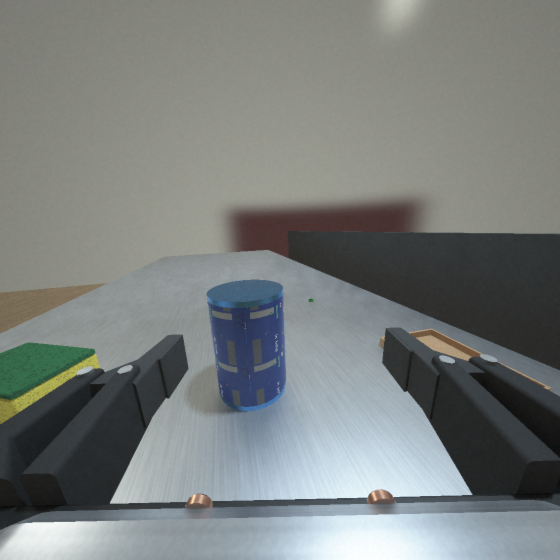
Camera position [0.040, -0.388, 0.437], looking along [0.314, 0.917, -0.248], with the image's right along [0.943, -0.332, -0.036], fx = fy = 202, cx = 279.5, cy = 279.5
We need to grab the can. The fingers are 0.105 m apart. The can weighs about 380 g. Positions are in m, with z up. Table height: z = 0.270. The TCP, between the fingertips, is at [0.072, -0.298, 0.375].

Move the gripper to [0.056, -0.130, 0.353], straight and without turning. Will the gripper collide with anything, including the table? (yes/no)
yes

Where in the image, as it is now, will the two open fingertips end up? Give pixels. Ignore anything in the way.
[187, 298] and [268, 295]

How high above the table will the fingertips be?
0.083 m
